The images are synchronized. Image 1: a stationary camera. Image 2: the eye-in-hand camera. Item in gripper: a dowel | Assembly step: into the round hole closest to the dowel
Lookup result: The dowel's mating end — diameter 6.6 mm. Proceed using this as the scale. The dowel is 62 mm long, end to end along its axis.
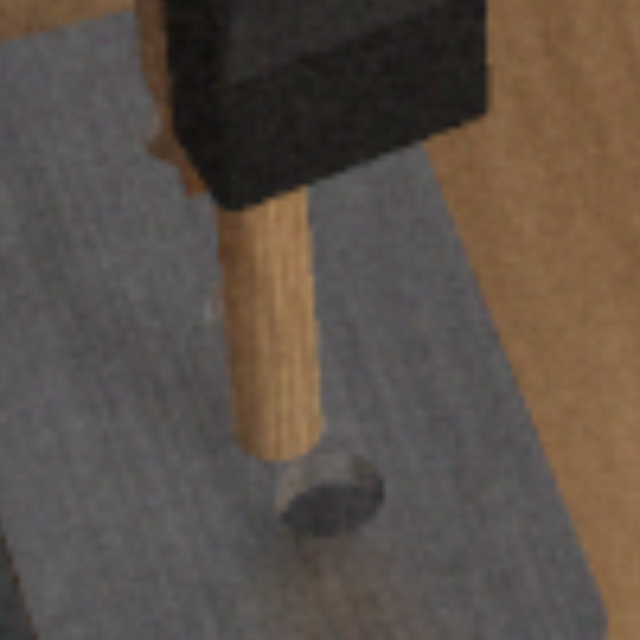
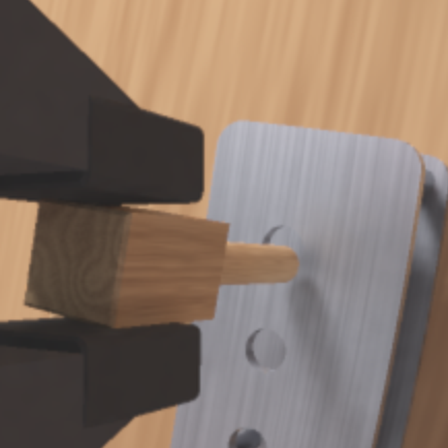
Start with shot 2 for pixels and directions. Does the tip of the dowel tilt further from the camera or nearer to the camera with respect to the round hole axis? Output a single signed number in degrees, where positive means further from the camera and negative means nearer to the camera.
-1

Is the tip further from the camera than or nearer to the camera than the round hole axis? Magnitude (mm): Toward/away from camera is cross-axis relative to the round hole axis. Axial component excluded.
Nearer, 2.2 mm

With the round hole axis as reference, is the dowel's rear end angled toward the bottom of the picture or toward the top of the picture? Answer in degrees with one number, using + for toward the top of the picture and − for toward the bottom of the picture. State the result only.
2

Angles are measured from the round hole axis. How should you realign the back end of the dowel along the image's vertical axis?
Tilt it down

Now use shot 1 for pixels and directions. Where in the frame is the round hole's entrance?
(329,494)

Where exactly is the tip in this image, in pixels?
(278,429)

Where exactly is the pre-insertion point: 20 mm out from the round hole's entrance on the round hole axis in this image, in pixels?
(308,325)

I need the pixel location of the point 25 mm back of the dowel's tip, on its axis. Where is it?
(262,219)

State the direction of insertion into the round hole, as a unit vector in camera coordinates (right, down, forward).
[-0.07, 0.67, 0.74]

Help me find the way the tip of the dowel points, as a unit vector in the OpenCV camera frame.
[-0.10, 0.66, 0.75]

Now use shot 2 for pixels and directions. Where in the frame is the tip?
(282,264)

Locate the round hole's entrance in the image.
(282,247)

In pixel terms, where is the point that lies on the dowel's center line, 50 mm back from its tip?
(131,262)

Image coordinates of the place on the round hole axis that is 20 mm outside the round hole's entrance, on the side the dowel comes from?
(238,249)

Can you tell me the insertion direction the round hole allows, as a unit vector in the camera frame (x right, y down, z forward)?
[0.55, -0.01, 0.83]

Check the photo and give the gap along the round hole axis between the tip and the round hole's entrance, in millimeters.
6.2 mm

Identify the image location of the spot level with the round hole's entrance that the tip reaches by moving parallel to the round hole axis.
(294,263)

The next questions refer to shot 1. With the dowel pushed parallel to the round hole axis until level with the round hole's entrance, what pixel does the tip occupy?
(284,480)
